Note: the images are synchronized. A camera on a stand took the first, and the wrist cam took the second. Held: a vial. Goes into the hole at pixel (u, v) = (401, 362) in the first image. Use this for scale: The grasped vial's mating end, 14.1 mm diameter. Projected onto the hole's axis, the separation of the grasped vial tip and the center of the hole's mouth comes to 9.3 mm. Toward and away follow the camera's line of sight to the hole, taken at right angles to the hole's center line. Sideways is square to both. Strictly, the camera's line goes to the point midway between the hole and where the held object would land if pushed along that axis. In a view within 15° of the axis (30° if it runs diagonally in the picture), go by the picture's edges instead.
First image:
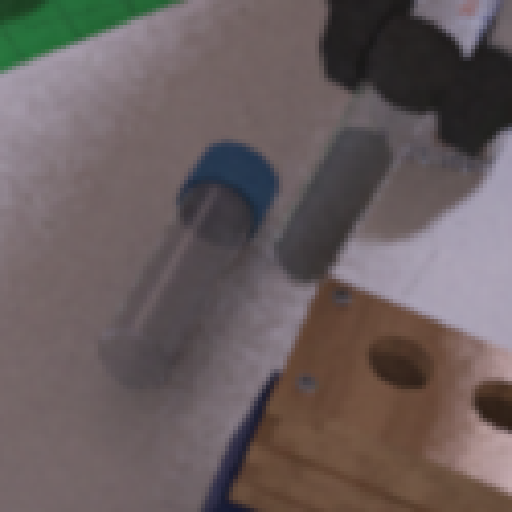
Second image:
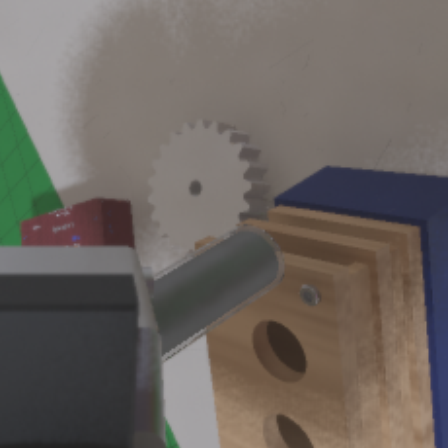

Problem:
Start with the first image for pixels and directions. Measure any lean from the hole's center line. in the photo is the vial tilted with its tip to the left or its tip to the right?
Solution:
left
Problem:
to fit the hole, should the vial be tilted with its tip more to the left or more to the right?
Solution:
right
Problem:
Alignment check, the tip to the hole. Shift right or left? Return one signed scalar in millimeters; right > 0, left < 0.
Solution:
+27
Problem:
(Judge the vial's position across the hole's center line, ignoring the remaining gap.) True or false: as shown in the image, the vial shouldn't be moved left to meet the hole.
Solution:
True
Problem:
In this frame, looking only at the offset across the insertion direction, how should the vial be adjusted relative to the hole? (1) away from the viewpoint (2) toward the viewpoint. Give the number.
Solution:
2
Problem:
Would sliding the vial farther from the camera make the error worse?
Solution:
Yes
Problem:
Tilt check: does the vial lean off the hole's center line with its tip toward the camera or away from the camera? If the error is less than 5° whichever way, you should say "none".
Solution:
none
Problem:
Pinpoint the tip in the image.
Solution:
[298, 263]
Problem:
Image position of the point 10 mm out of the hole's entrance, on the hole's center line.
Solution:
[416, 330]
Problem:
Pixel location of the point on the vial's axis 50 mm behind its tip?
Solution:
[394, 100]
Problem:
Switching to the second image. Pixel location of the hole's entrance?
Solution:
[278, 351]
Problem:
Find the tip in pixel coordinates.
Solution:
[259, 254]
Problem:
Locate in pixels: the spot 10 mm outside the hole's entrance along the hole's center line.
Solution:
[249, 369]
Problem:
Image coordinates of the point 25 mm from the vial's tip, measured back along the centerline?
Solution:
[172, 308]
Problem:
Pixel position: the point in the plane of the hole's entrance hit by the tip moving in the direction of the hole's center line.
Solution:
[287, 240]
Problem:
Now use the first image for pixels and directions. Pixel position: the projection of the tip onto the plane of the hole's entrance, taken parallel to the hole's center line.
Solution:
[285, 294]
